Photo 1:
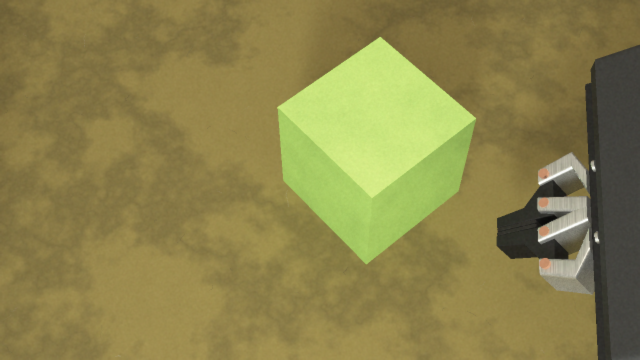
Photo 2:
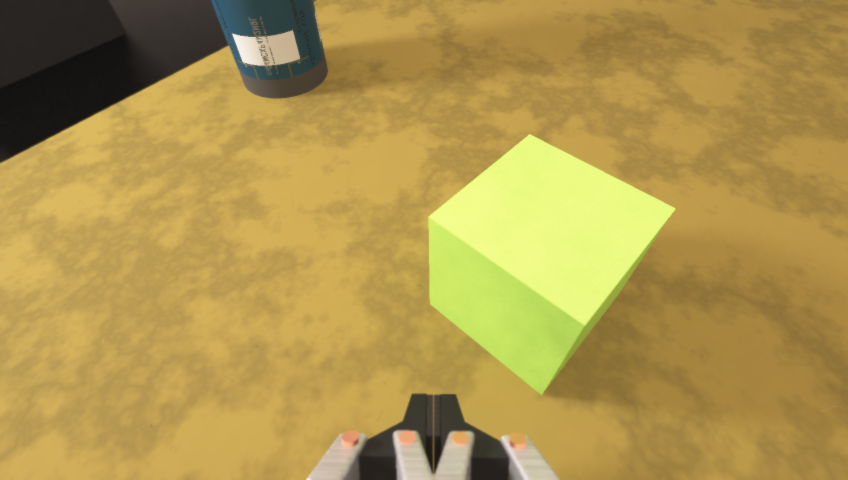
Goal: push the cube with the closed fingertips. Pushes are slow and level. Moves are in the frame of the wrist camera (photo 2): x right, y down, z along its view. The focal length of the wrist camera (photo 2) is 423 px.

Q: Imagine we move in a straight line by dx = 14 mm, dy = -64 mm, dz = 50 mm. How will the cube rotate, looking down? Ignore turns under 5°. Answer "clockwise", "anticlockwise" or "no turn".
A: clockwise

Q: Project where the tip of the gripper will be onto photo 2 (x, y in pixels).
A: (463, 220)

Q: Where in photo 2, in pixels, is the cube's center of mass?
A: (535, 262)

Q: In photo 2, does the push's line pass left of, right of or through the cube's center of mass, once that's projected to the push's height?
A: Left of it
